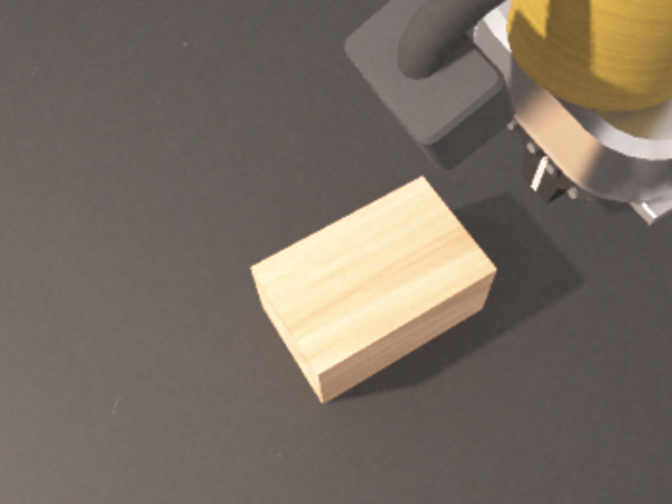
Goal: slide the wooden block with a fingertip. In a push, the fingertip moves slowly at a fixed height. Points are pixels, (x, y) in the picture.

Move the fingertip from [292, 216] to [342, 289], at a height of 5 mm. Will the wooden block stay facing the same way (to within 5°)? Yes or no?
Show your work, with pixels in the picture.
In the picture, it goes mostly down.
The center of mass is at [373, 289]. Projected to the push's height, it's at [372, 303].
The push's line passes left of the center of mass.
Pushing down, left of the center of mass, turns it counterclockwise.
Answer: No
